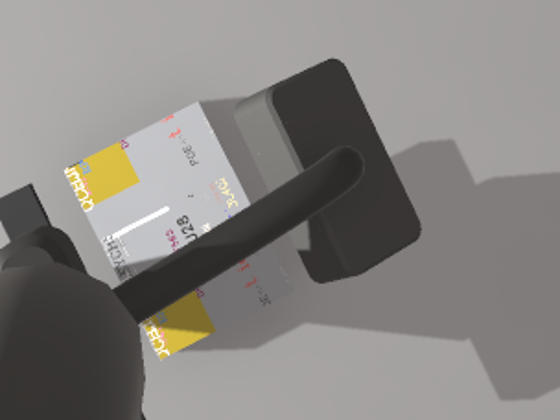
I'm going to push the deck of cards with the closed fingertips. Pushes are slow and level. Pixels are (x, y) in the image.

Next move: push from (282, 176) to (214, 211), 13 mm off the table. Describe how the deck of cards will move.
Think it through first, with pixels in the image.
In the image, it goes mostly left.
The center of mass is at (179, 228).
The push's line passes through the center of mass.
Pushing left, through the center of mass, slides it with almost no turn.
Answer: It slides along with almost no turn.
